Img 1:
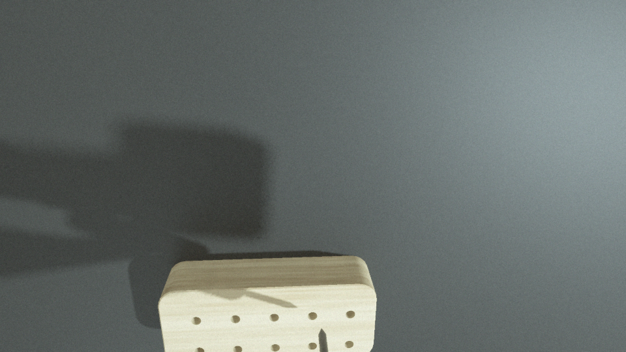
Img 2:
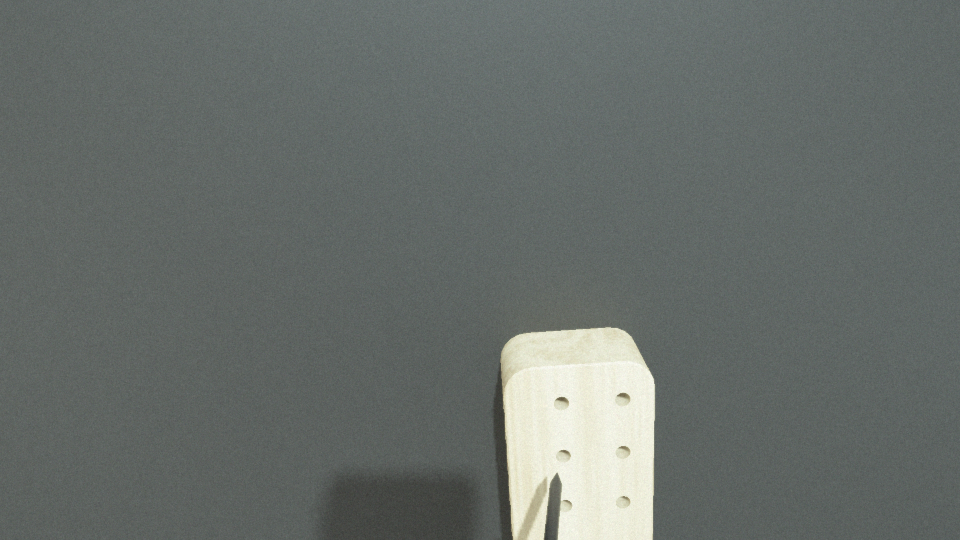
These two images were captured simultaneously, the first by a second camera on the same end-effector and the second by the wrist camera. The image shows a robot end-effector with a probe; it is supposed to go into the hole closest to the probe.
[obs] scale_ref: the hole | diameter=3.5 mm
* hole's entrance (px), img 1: (312, 316)
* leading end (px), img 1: (321, 328)
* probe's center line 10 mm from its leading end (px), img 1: (323, 345)
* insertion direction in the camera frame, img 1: [-0.07, -0.38, 0.92]
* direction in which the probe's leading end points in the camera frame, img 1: [-0.04, -0.21, 0.98]
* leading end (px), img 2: (557, 473)
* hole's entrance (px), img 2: (563, 456)
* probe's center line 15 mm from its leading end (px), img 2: (552, 520)
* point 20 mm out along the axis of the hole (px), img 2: (575, 512)
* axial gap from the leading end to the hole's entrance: 9.8 mm
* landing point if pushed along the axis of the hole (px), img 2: (552, 447)
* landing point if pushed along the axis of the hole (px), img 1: (319, 310)
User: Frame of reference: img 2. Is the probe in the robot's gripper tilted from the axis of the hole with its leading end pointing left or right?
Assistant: right
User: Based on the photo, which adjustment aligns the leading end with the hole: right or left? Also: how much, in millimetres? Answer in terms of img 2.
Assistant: right, 2.1 mm
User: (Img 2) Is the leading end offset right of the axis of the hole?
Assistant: no
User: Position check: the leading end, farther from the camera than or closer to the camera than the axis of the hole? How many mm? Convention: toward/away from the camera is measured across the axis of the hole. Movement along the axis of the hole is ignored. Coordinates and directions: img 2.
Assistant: closer, 2.8 mm
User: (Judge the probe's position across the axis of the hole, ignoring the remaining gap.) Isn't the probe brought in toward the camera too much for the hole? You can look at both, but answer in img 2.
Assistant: Yes
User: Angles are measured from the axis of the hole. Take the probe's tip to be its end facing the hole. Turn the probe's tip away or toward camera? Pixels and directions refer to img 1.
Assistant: toward
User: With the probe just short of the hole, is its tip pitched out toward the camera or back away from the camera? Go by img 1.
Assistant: Back away from the camera
